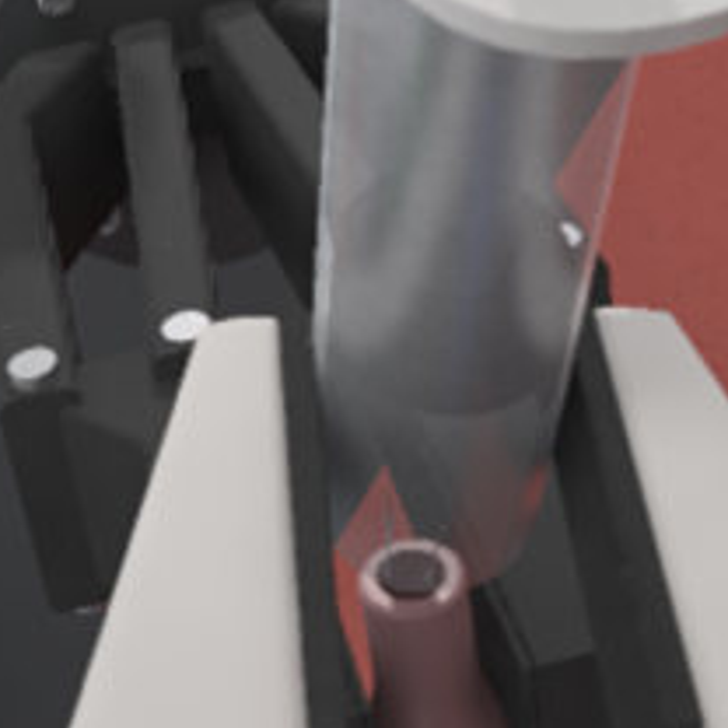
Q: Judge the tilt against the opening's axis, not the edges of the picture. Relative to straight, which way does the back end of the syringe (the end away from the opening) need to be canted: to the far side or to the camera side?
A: Far side
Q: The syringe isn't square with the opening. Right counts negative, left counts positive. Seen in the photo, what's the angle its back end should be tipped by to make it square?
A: 9°
